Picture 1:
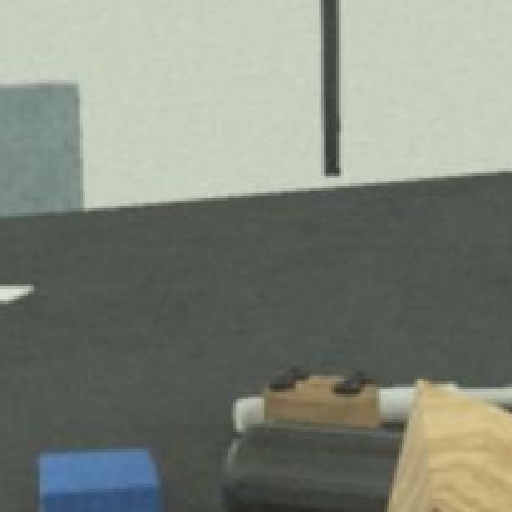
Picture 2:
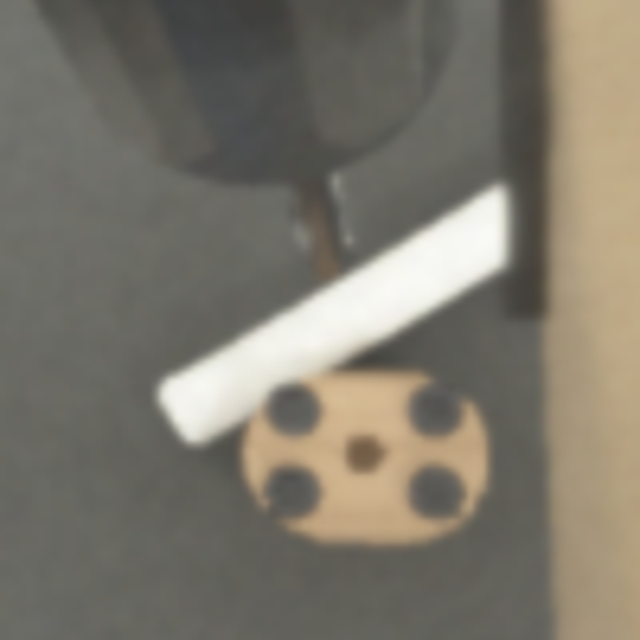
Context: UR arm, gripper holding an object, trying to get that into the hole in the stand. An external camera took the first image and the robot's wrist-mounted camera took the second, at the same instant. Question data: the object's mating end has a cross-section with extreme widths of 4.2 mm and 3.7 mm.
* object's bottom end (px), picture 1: [331, 176]
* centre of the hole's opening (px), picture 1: [320, 385]
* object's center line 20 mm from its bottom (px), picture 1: [330, 87]
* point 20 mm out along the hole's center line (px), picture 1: [318, 296]
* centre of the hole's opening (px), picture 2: [363, 452]
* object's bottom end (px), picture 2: [331, 262]
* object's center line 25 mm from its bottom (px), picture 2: [314, 200]
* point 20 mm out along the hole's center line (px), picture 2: [353, 431]
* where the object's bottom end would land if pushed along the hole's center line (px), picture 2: [358, 343]
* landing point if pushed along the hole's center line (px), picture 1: [336, 373]
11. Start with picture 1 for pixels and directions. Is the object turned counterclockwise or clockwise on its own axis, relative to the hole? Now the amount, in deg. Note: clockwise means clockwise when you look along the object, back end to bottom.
Unclear from this view: somewhere between 21 degrees clockwise and 19 degrees counterclockwise. I'd look again from closer, or from another side.
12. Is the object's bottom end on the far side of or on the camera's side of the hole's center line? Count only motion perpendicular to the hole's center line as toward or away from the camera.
far side
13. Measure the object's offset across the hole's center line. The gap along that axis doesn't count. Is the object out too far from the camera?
Yes
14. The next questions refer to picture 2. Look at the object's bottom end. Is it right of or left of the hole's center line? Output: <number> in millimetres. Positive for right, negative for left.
-0.8
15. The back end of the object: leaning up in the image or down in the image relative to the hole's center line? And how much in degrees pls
1 degree down
